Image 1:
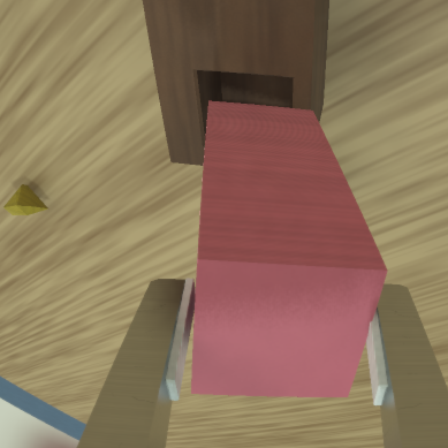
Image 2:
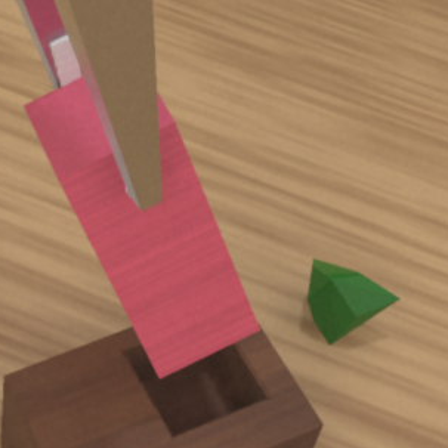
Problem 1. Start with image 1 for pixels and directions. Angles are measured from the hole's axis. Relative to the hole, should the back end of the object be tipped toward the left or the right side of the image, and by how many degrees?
Toward the left side, 9 degrees
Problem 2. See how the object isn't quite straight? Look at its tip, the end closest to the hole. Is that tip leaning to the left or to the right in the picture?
Left
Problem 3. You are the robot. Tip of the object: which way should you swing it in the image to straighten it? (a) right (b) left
a
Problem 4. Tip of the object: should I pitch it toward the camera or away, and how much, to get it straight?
Toward, 22°
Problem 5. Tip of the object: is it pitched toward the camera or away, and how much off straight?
Away, 22°
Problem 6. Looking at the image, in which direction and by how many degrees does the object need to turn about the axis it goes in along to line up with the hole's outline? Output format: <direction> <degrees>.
counterclockwise 7
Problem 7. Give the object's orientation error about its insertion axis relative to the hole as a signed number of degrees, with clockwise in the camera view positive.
7°
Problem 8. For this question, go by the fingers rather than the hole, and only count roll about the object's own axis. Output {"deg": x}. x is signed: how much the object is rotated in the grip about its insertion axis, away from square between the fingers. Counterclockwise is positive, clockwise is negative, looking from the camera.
{"deg": -7}
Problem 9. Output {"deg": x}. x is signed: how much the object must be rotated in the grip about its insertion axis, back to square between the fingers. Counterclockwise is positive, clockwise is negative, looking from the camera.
{"deg": 7}
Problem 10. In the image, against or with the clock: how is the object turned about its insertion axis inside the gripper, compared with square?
with the clock
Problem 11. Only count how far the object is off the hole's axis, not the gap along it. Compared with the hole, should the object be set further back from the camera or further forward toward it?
Further back
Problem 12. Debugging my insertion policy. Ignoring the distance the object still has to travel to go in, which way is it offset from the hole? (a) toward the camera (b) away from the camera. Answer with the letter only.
a
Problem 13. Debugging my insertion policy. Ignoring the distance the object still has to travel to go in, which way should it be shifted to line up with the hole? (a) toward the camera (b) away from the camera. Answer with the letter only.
b
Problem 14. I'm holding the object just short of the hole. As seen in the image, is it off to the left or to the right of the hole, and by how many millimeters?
To the right, 7.5 mm
